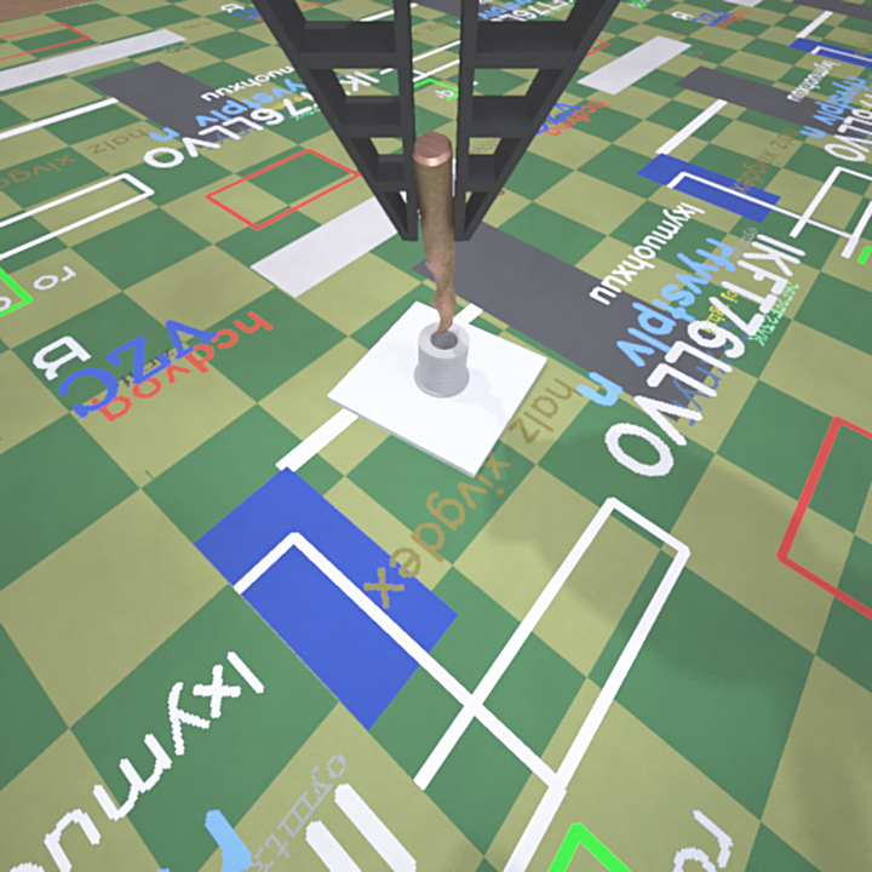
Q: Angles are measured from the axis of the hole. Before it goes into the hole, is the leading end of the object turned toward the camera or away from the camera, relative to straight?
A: away

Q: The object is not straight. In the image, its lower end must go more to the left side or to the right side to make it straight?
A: left

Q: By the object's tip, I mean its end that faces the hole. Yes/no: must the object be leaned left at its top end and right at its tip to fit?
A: no

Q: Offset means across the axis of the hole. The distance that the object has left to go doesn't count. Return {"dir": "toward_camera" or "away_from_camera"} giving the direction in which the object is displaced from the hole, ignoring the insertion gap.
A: {"dir": "away_from_camera"}
